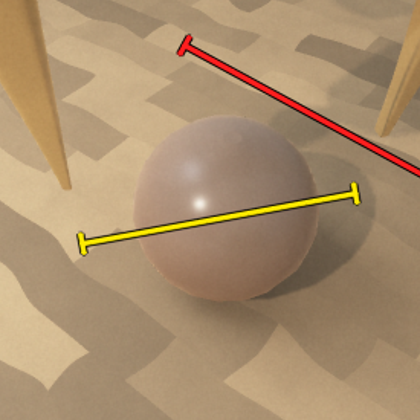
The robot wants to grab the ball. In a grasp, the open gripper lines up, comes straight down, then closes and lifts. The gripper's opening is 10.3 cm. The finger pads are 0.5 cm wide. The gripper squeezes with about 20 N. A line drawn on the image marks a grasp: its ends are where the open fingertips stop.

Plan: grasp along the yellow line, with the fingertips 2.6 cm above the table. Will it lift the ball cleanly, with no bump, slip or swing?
Yes
